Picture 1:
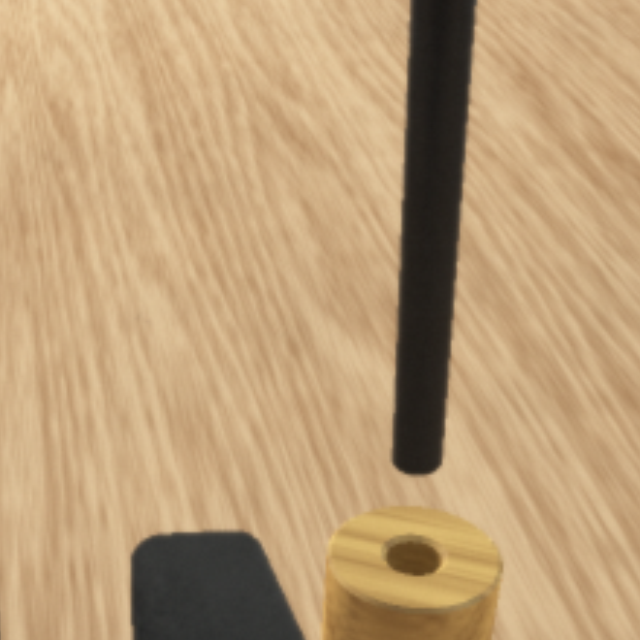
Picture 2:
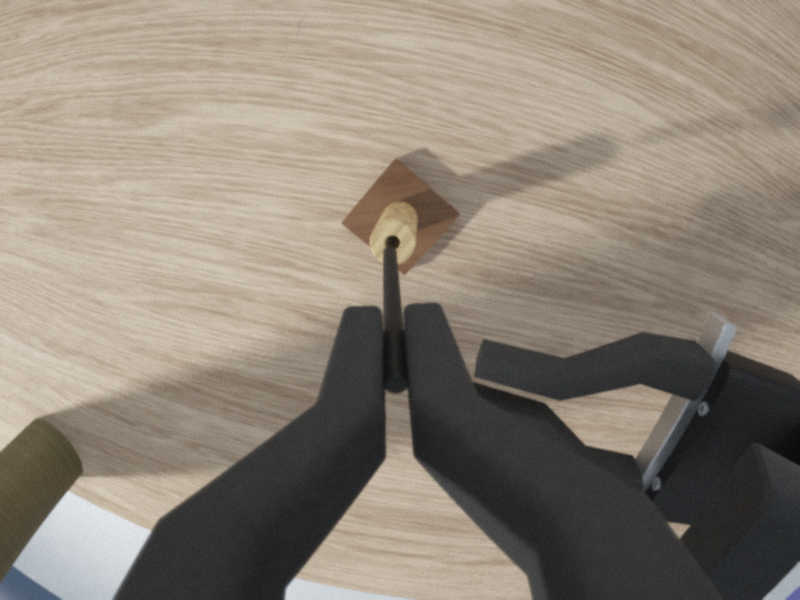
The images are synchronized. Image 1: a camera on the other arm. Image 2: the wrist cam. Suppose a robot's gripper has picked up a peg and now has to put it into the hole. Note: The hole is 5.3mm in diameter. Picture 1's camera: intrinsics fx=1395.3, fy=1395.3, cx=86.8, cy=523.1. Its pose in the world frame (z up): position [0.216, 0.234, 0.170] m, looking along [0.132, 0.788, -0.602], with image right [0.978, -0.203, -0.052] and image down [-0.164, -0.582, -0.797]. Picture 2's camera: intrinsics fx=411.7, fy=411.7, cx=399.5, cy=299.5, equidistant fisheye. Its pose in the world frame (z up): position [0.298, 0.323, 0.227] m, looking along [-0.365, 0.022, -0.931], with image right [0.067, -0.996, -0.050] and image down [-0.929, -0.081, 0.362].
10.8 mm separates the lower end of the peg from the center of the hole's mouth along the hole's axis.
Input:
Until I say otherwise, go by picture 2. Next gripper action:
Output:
Tilt the peg's tail end 5 deg left and 5 deg up in the image, pivoting on its leading end. Shift the peg 1 mm up in the image. Then push it straight in.
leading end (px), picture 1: (416, 461)
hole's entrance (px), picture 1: (414, 554)
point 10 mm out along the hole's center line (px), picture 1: (424, 468)
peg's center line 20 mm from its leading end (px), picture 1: (427, 274)
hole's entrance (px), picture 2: (392, 242)
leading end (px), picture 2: (389, 252)
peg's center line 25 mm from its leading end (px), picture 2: (391, 284)
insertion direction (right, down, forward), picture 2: [0.05, -0.36, 0.93]
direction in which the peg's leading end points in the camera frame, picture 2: [-0.04, -0.45, 0.89]
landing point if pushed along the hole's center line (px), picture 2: (392, 244)
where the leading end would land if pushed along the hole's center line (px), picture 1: (406, 554)
